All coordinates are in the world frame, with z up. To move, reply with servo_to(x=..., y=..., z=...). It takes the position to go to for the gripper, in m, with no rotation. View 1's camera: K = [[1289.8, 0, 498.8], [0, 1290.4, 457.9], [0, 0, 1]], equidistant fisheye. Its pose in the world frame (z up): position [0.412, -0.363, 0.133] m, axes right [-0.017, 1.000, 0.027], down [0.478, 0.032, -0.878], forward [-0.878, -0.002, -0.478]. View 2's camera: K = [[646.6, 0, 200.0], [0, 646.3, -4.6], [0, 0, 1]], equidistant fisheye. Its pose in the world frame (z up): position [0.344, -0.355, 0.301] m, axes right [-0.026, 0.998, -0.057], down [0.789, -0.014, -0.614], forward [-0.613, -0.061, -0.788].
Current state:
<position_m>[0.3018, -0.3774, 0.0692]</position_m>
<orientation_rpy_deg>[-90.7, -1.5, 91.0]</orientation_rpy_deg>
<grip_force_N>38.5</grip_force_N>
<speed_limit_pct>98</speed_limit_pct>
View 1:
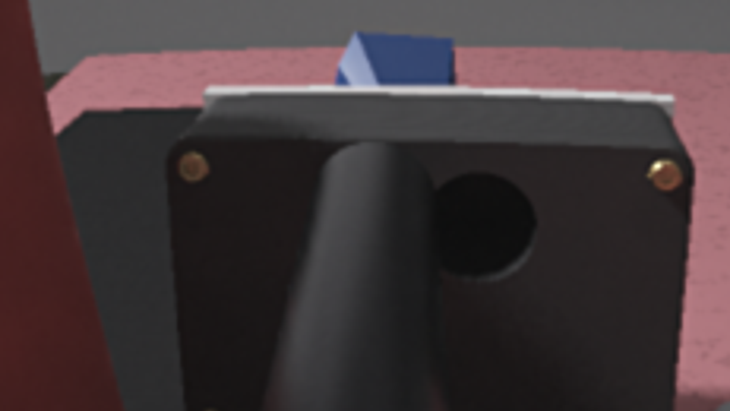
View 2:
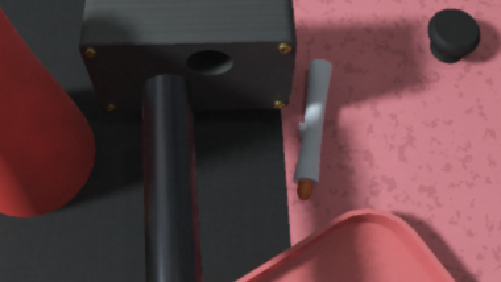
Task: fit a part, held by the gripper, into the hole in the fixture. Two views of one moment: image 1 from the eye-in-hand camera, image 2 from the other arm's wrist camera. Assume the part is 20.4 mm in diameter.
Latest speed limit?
98%
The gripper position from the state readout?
[0.3018, -0.3774, 0.0692]
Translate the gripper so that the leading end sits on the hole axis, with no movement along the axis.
servo_to(x=0.3015, y=-0.3604, z=0.0592)
